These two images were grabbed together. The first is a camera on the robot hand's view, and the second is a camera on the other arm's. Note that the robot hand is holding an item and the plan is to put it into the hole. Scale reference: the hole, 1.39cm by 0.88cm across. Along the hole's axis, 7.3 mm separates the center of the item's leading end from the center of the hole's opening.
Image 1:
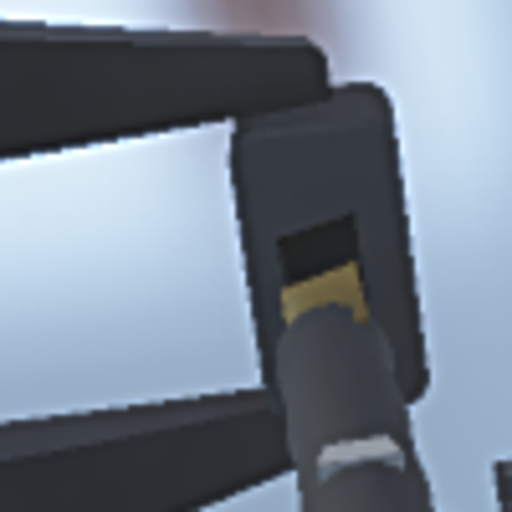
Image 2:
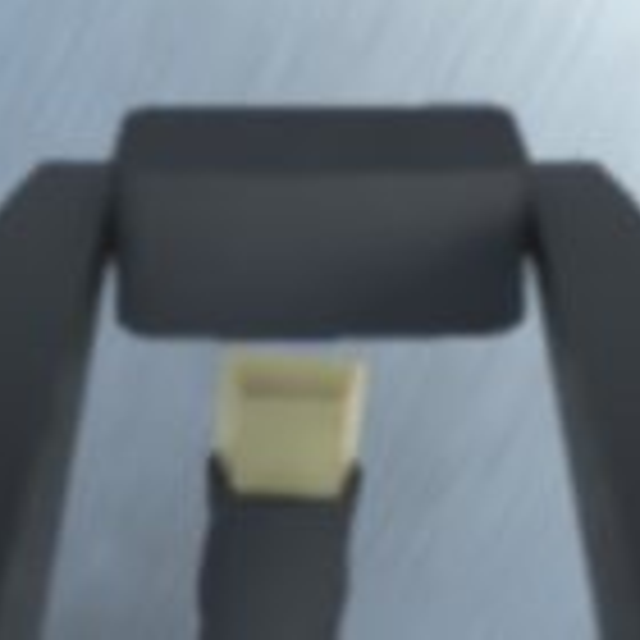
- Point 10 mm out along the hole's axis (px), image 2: [322, 402]
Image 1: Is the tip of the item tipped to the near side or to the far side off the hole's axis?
Near side
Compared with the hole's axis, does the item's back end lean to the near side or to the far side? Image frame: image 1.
Far side
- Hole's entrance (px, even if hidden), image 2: [322, 305]
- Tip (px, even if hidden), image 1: [324, 320]
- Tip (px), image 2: [294, 377]
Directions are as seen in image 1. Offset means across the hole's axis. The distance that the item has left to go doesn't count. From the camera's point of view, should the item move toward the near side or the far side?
Toward the near side.
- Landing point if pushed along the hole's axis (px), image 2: [293, 306]
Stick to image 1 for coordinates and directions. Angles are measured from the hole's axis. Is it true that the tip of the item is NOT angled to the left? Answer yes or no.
no
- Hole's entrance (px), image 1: [322, 275]
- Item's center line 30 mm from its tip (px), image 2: [268, 626]
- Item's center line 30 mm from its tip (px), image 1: [355, 458]
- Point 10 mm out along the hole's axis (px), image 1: [323, 308]
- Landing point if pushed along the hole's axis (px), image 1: [323, 296]
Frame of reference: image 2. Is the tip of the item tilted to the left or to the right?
The tip is tilted to the right.
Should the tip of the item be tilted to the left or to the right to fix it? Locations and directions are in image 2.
The tip should be tilted to the left.
